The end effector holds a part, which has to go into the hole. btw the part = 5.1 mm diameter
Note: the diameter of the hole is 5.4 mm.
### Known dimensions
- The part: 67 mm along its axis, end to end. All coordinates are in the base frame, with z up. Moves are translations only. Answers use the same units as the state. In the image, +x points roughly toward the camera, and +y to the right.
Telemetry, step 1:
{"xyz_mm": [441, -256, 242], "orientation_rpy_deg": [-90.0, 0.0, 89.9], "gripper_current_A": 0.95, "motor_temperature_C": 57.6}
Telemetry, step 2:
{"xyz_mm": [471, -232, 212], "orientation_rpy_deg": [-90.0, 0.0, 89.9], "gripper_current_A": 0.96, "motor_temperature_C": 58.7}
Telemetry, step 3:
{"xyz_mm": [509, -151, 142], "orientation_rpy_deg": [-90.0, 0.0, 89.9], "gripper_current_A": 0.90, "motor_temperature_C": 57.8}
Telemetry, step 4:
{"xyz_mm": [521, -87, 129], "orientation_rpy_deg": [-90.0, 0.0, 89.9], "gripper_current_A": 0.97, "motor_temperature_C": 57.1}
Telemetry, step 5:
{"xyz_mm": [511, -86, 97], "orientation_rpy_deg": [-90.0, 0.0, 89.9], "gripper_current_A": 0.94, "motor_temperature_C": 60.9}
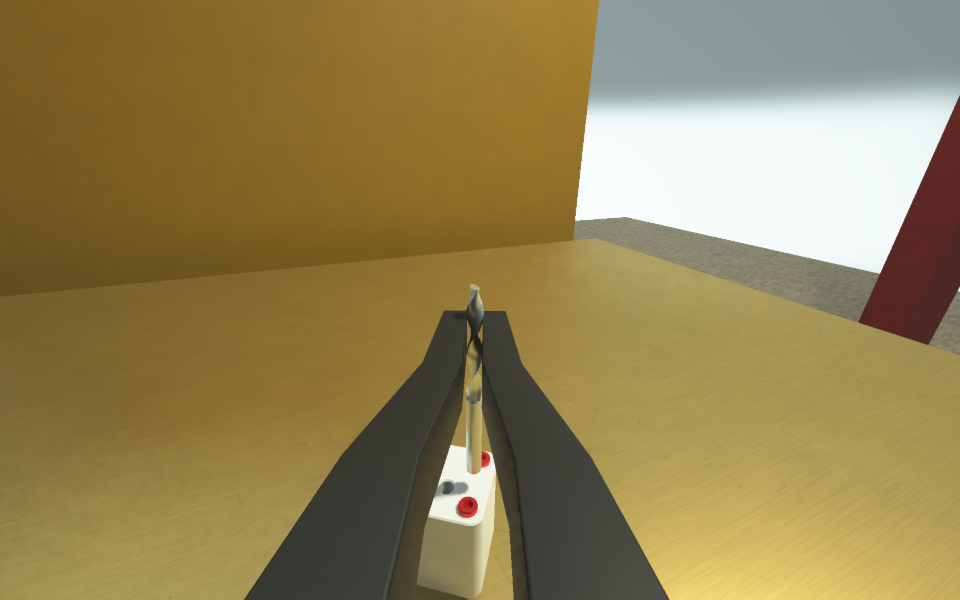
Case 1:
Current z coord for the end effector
97 mm
